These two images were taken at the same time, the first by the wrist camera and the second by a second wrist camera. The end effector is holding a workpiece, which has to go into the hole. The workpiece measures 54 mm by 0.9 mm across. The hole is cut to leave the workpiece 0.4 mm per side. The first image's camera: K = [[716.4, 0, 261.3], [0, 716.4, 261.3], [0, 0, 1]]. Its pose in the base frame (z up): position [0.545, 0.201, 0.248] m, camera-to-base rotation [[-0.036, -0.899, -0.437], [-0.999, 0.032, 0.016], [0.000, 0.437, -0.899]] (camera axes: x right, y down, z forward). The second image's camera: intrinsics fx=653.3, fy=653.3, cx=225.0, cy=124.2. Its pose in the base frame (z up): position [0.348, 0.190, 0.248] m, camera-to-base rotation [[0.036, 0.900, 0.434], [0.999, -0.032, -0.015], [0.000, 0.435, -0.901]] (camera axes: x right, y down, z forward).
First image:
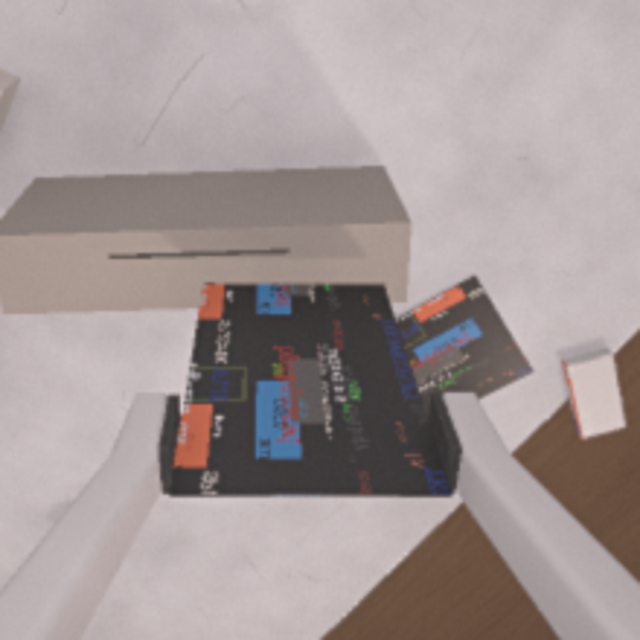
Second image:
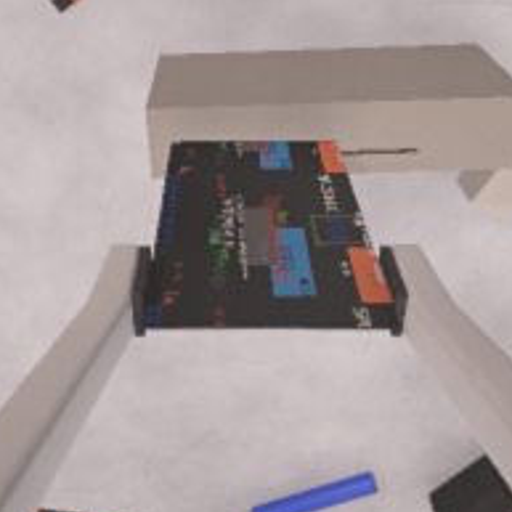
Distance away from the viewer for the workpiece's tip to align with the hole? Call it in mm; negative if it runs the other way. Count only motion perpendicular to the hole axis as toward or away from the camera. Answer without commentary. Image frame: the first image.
-5.7
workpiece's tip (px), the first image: (293, 283)
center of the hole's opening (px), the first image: (198, 254)
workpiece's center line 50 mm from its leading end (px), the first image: (301, 383)
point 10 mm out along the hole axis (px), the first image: (196, 269)
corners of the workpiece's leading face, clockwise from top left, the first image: (207, 282), (379, 282), (379, 285), (207, 285)
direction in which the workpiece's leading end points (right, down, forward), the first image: [0.00, -0.44, 0.90]
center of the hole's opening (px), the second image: (336, 153)
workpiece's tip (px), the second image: (254, 142)
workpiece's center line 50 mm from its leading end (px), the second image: (261, 230)
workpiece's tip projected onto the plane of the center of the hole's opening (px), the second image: (253, 134)
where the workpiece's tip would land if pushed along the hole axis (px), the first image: (292, 275)
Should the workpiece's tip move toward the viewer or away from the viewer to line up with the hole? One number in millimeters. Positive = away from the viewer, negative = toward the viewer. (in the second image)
13.4
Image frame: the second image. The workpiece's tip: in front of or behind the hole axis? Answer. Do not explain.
in front
